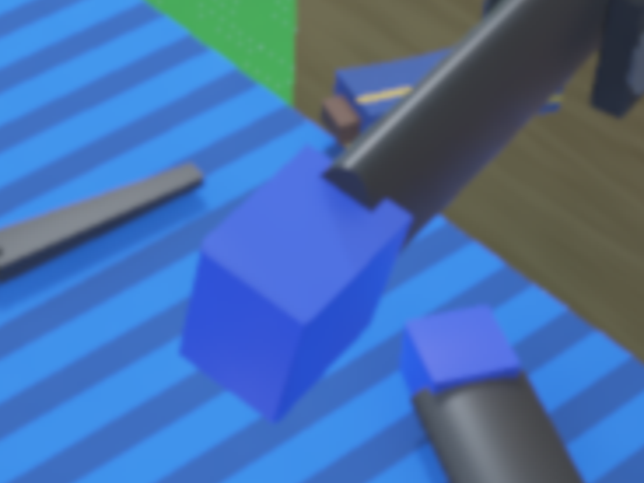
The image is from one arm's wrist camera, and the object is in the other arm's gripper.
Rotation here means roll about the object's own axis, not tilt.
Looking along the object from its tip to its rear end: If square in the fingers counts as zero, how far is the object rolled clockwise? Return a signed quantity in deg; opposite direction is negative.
13
